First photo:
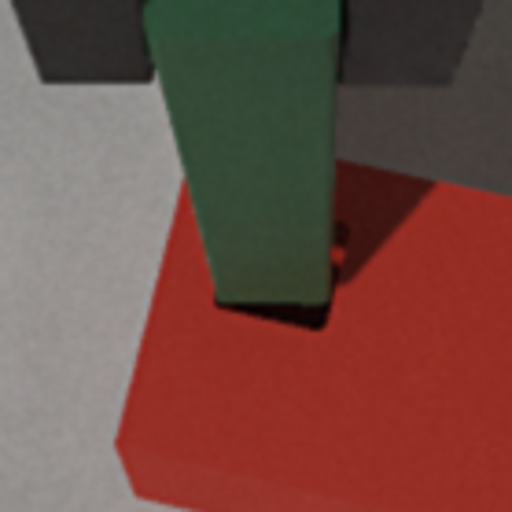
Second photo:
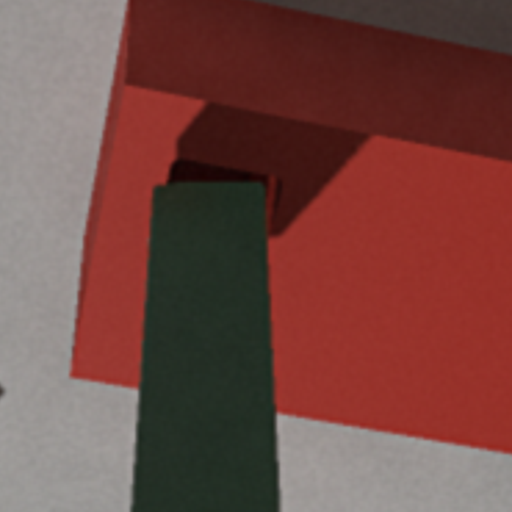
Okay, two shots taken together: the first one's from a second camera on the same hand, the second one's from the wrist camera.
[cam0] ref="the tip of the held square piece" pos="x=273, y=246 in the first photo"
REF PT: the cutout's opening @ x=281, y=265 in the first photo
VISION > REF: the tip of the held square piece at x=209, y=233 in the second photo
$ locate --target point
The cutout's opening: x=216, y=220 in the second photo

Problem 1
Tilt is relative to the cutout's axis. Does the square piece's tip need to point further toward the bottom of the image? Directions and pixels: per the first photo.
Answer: Yes
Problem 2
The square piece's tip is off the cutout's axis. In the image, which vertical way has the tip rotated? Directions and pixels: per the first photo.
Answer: Up
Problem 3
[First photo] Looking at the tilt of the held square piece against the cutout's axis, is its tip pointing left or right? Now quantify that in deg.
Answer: 2 deg right
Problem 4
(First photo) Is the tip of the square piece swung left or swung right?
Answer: It's swung right.
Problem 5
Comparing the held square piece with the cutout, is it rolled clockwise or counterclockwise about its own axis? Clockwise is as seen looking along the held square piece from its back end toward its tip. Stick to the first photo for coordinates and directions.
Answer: Counterclockwise
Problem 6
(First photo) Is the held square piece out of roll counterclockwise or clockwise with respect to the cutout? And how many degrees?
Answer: 13 deg counterclockwise
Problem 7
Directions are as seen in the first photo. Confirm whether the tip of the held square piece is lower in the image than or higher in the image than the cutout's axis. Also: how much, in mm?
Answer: 0.7 mm higher
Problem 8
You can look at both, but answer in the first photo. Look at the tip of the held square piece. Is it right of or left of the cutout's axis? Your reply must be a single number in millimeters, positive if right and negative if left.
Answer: -0.8
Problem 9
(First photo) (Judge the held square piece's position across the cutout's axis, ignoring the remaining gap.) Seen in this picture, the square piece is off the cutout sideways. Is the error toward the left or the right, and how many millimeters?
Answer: Toward the left, 0.8 mm
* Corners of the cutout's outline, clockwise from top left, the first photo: x=238, y=197, x=351, y=223, x=325, y=334, x=210, y=307
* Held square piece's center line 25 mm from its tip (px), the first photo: x=267, y=185
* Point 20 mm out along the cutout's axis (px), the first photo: x=283, y=206
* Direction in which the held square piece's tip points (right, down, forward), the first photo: [0.07, 0.17, 0.98]
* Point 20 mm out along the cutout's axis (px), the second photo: x=221, y=316
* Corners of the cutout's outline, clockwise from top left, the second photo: x=171, y=156, x=285, y=178, x=258, y=280, x=149, y=260
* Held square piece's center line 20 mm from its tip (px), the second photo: x=208, y=346
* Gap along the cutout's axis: 4.4 mm
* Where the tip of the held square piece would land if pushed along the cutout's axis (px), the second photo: x=208, y=214
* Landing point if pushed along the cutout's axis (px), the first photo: x=273, y=258
